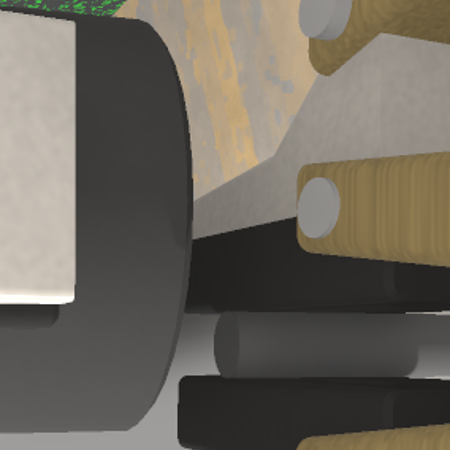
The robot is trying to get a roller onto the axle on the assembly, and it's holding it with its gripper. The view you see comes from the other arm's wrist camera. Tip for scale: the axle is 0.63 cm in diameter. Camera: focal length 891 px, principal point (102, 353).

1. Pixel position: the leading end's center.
(125, 231)

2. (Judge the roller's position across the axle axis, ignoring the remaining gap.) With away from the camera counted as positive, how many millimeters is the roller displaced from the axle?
6 mm

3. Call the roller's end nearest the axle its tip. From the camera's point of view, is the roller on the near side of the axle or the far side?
The far side.

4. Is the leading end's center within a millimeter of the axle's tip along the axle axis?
no

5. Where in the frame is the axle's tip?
(226, 344)

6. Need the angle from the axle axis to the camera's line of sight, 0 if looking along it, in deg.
67°

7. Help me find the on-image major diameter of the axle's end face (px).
66 px

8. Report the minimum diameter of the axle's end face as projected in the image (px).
26 px

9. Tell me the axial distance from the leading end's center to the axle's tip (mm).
8 mm

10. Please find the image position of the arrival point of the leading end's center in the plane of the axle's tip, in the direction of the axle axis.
(205, 234)
